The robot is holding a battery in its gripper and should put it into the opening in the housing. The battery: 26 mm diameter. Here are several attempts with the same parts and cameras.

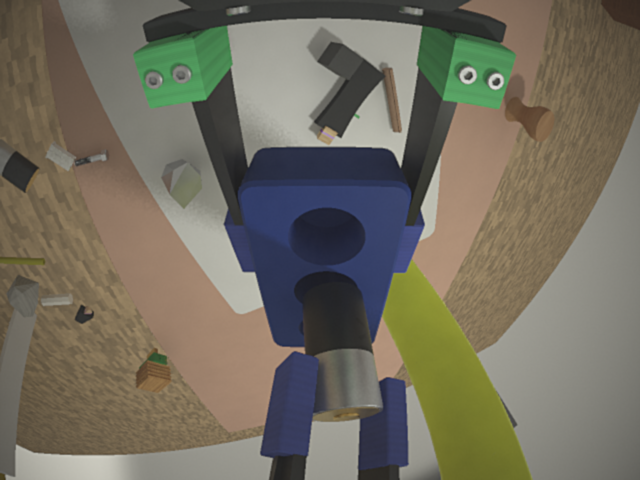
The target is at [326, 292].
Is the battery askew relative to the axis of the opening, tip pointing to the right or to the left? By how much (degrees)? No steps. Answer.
Left, 4.9°
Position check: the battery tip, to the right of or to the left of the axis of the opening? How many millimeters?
Right, 3 mm
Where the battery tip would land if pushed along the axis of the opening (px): [332, 294]
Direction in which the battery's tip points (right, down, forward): [-0.08, -0.72, 0.69]

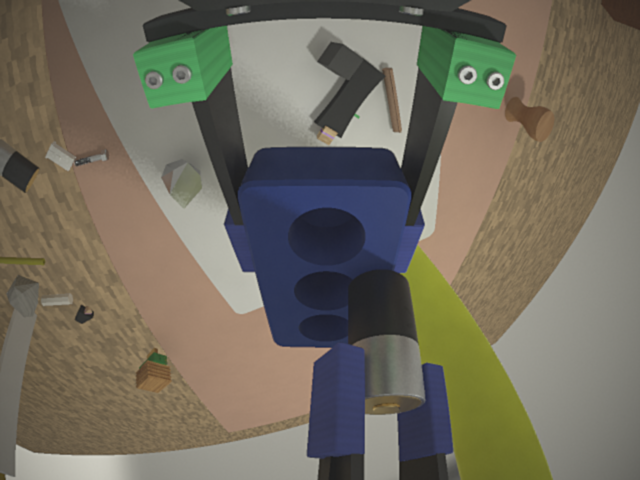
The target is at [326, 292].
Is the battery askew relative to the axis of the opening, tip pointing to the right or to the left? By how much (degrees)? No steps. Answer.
Right, 2.7°
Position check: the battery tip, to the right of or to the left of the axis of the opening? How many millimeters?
Right, 22 mm
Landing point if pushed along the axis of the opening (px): [378, 285]
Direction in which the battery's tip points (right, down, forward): [0.05, -0.69, 0.72]

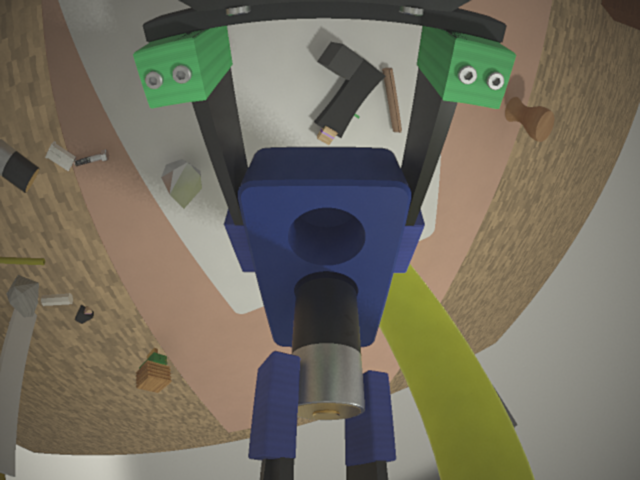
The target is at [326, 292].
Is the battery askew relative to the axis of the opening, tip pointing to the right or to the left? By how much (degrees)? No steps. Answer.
0.0°
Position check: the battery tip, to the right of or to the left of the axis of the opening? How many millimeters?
0 mm
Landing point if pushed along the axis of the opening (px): [326, 292]
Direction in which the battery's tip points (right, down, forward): [0.01, -0.69, 0.73]

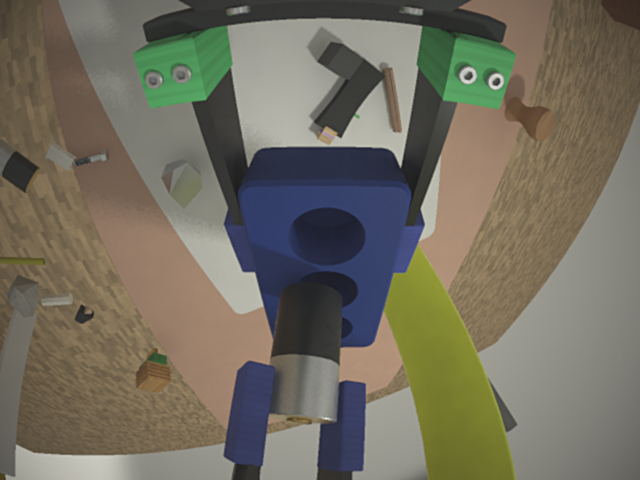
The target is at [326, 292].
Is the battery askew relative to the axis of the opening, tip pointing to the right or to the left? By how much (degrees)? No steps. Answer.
Right, 3.4°
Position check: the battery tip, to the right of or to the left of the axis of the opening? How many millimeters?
Left, 6 mm
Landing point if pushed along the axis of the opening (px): [311, 289]
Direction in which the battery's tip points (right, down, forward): [0.07, -0.77, 0.63]

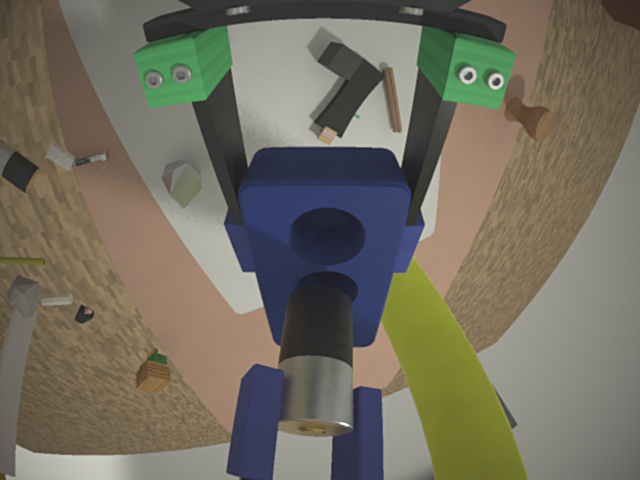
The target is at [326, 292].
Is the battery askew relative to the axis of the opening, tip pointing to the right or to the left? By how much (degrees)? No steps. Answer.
Right, 2.3°
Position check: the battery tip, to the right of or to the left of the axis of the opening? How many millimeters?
Left, 3 mm
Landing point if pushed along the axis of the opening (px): [319, 286]
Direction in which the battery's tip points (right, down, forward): [0.05, -0.67, 0.74]

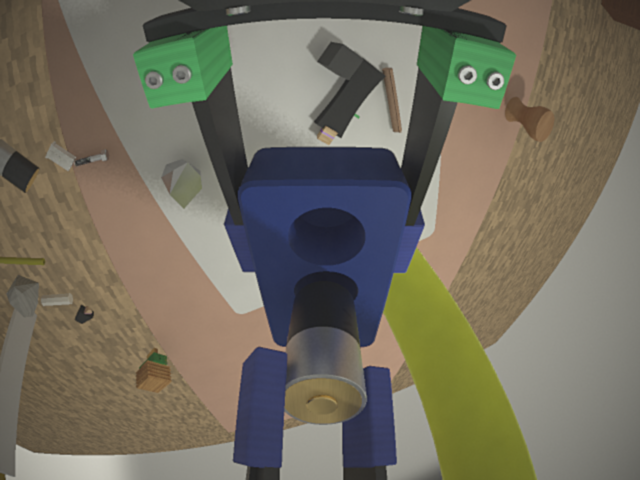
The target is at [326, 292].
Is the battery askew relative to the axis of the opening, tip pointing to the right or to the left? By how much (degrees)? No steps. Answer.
Right, 0.4°
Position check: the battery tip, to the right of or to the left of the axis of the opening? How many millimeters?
Left, 1 mm
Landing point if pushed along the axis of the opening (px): [324, 295]
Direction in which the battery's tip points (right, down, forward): [0.02, -0.40, 0.91]

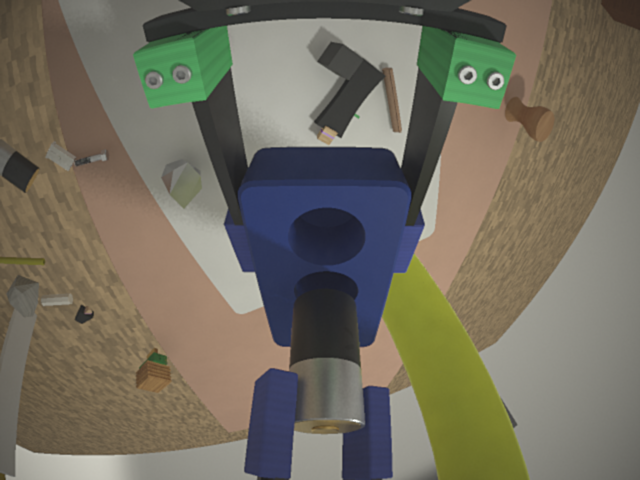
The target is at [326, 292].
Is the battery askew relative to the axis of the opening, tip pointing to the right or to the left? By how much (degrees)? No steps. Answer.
Left, 0.3°
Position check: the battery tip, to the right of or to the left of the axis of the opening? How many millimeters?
Left, 1 mm
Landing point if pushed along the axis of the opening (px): [324, 292]
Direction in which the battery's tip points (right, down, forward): [0.00, -0.68, 0.73]

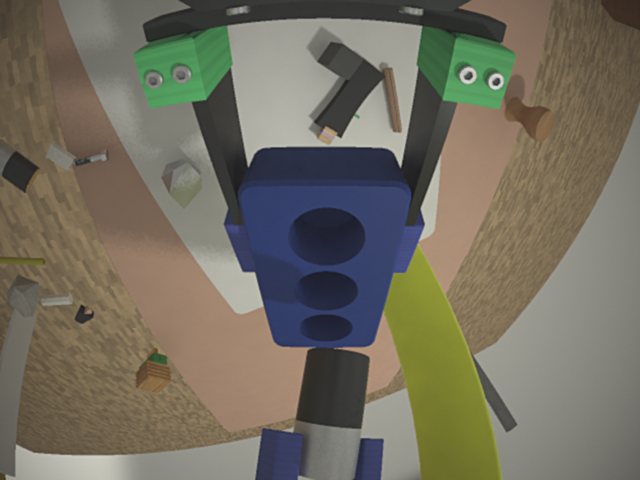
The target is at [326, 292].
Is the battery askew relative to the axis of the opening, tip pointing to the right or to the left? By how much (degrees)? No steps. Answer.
Right, 8.6°
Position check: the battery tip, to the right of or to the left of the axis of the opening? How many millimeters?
Right, 5 mm
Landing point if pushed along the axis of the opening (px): [337, 305]
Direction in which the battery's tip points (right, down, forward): [0.15, -0.84, 0.52]
